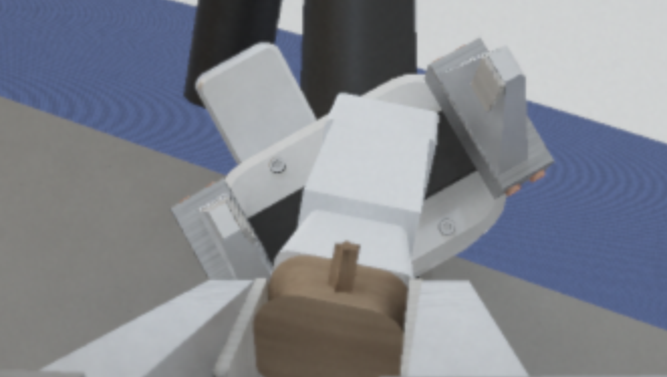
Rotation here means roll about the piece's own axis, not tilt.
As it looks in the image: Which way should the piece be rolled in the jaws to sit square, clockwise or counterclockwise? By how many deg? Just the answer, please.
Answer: Counterclockwise, 11.8°

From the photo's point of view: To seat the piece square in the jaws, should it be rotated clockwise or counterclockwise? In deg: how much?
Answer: Counterclockwise, 11.8°
